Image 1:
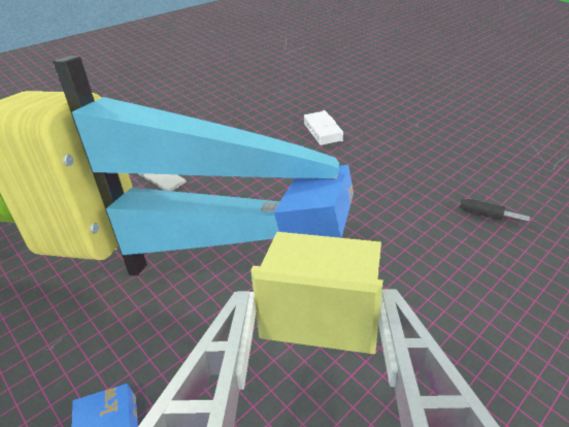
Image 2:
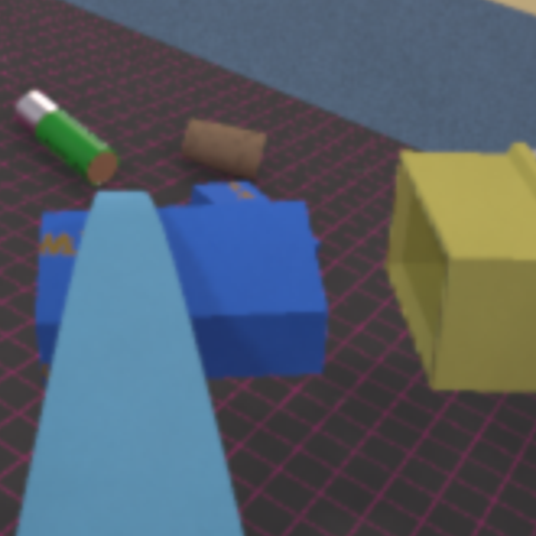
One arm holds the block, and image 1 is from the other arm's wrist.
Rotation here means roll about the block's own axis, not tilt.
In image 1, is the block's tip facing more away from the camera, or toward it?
Toward

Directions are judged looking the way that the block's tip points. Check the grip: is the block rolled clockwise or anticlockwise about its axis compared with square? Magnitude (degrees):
11 degrees clockwise
